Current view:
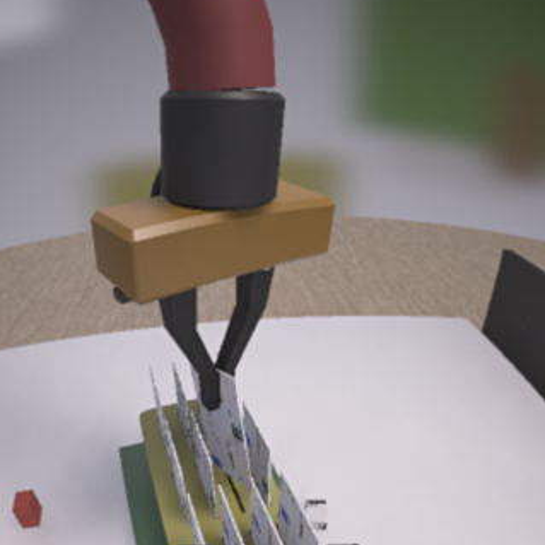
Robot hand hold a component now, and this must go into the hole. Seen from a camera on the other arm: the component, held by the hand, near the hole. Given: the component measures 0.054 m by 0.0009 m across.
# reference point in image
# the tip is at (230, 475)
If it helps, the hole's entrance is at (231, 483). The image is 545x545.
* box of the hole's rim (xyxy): [219, 457, 245, 512]
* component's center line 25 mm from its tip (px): (225, 447)
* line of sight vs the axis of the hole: 43°
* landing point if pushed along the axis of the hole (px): (230, 481)
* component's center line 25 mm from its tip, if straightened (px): (228, 450)

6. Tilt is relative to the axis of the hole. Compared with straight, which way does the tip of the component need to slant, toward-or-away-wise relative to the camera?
Away from the camera

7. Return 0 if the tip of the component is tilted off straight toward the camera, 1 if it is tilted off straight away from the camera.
0

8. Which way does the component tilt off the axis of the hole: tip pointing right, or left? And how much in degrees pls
6° right

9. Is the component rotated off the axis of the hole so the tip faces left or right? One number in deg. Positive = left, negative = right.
-6

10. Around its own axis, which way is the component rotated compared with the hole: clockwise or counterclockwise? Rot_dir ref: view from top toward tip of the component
counterclockwise

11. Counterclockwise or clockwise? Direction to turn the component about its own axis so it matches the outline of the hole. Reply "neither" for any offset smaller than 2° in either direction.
clockwise

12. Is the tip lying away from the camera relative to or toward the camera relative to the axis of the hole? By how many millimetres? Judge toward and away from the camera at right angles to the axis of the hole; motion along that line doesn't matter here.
2.3 mm away
